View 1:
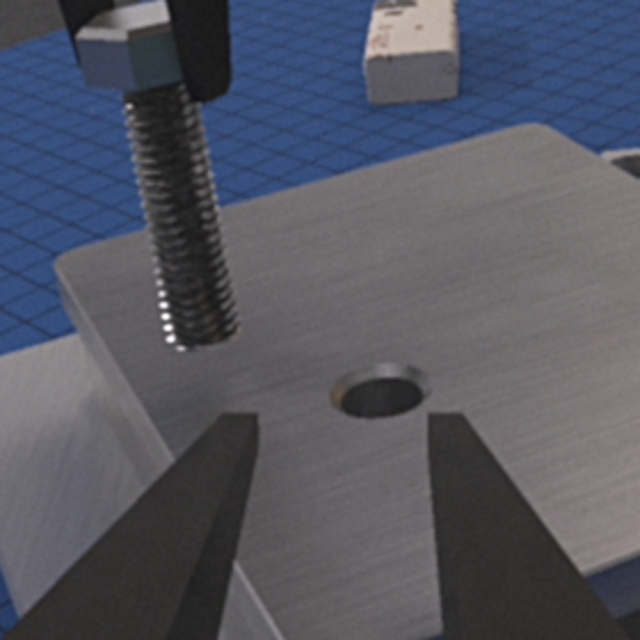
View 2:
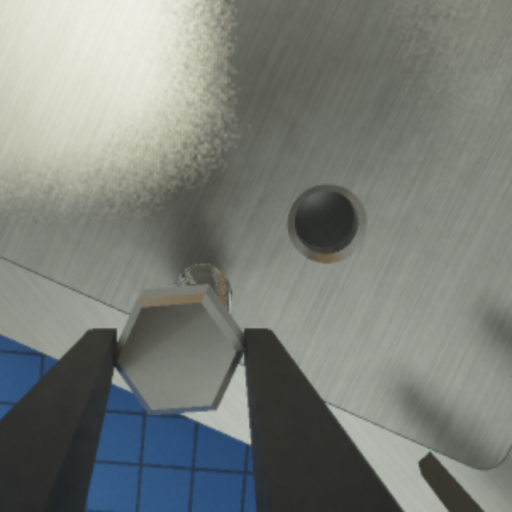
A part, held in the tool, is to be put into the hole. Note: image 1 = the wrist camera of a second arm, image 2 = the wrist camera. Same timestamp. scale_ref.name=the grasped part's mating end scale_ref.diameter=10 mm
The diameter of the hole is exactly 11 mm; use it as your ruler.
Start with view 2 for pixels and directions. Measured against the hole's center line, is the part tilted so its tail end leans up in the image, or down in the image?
Up
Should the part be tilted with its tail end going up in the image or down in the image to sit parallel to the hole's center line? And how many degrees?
Down, 3 degrees
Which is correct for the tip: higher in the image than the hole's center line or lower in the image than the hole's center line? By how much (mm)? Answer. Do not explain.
Lower, 10 mm
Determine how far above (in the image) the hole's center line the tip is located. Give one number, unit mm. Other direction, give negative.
-10
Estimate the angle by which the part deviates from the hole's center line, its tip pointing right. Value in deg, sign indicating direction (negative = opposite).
4
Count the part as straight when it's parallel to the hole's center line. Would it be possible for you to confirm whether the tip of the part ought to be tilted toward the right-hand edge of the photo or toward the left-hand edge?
It ought to be tilted toward the left-hand edge.
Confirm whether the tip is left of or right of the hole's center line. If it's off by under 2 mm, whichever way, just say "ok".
Left
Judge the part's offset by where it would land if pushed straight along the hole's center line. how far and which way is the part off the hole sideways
21 mm left
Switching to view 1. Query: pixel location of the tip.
(205,337)
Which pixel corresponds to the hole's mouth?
(380,390)
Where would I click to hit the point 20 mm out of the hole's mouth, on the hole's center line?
(362,254)
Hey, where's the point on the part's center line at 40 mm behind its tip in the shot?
(150,49)
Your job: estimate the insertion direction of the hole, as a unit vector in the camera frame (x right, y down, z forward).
[0.11, 0.91, 0.40]
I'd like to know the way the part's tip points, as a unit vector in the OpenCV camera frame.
[0.14, 0.94, 0.32]
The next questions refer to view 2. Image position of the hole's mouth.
(327,223)
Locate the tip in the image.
(202,292)
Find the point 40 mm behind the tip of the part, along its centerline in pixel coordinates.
(179,348)
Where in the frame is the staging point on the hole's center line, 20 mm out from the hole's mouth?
(340,246)
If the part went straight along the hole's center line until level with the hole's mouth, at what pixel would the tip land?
(202,282)
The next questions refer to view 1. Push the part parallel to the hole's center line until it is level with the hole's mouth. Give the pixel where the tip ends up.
(213,381)
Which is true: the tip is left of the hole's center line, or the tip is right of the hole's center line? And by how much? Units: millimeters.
Left, 22 mm
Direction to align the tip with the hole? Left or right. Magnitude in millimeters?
Right, 22 mm
